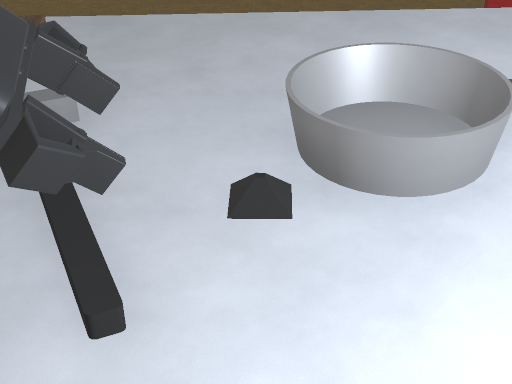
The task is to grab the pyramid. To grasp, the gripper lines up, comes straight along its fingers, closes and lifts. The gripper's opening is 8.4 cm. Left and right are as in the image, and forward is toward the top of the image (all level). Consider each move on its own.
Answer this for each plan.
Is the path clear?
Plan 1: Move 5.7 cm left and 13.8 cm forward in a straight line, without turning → Yes
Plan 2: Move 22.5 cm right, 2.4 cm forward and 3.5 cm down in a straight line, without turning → No
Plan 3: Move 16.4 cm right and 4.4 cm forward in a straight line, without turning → Yes
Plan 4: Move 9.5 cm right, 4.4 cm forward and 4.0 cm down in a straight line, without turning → Yes
